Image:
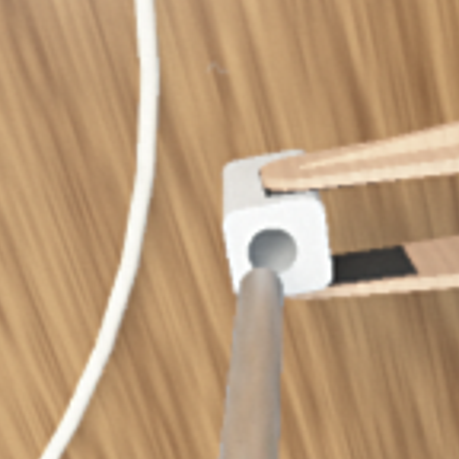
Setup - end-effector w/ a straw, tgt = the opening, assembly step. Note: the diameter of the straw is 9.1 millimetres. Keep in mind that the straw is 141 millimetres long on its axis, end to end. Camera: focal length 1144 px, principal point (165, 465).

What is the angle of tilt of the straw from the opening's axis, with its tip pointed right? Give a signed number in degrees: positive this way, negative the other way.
+4

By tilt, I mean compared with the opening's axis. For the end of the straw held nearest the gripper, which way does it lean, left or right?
left

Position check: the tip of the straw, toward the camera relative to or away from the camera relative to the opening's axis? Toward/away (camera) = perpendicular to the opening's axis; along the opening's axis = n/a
Away

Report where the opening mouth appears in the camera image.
(272, 251)

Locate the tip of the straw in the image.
(260, 288)

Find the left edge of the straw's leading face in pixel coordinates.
(238, 290)

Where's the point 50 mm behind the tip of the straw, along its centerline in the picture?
(252, 404)

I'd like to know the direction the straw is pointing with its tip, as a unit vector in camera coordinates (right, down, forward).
[0.10, -0.51, 0.85]

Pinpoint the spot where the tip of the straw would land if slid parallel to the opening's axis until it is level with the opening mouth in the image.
(258, 267)

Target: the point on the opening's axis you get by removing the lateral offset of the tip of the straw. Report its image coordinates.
(274, 272)

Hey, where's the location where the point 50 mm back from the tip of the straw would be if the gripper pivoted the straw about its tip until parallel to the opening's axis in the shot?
(271, 404)
